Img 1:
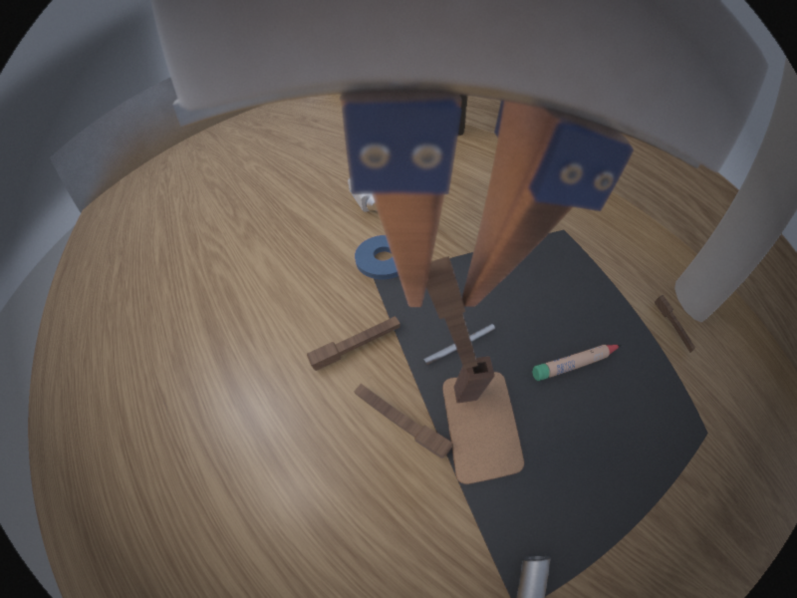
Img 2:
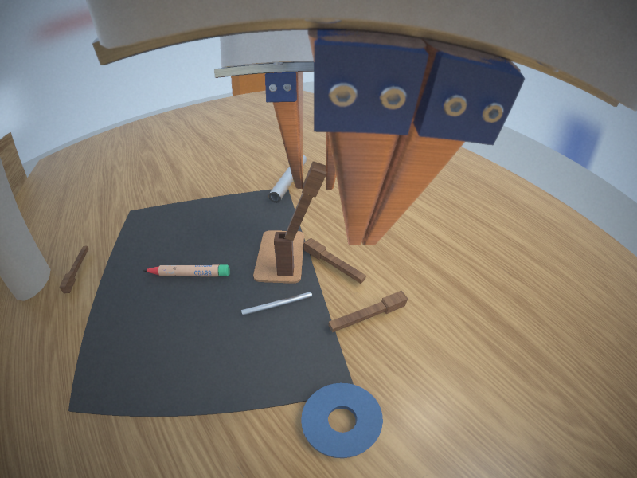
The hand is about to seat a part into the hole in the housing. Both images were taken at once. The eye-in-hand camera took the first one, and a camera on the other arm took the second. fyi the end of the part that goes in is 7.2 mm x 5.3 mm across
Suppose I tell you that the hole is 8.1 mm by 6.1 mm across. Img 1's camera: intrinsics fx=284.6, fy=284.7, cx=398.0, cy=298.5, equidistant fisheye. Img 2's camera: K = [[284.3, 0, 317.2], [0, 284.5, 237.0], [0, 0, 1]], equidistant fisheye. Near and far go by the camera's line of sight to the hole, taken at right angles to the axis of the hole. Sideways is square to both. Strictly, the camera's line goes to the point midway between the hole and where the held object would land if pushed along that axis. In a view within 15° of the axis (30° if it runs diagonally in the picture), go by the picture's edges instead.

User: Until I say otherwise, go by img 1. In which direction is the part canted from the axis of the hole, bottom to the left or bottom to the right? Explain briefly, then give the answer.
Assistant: Bottom at [470, 362]
50 mm back along its center line: [449, 304]
If it were straight, that would be at [494, 306]
The difference has a component of 41.5 px to the left
At about 2.6 px/mm, that's 41.5 / 2.6 = 16.0 mm
Its upper end leans asin(16.0 / 50) = 19° that way, so its bottom points to the right
Answer: right
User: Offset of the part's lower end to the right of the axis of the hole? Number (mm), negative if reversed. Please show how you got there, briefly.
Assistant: Bottom at [470, 362], hole at [480, 367]
Gap along the axis ≈ 1.6 mm
Pushed straight in, it lands at [469, 364]
Its miss has a component of 11.1 px to the left
Scale that way ≈ 1.86 px/mm
Offset = 11.1 / 1.86 = 6.0 mm
Answer: -6.0
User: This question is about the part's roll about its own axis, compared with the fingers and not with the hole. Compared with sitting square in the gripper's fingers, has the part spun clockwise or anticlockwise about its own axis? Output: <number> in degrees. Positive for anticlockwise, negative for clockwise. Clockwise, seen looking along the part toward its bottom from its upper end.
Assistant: 2
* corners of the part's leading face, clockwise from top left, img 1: [462, 360], [475, 356], [477, 365], [464, 369]
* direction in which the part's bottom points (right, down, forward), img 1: [0.35, 0.63, 0.69]
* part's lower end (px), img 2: [289, 237]
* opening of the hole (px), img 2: [283, 236]
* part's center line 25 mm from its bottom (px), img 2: [298, 215]
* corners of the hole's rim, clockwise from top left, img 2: [278, 233], [288, 234], [287, 238], [277, 238]
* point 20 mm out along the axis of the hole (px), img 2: [281, 216]
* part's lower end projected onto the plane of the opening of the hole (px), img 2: [289, 238]
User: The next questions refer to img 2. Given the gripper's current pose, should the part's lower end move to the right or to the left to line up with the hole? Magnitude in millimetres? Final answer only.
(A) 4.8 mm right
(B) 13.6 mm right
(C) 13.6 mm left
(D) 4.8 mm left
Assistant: D
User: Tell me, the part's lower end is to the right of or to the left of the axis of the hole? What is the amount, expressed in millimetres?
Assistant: 4.8 mm right
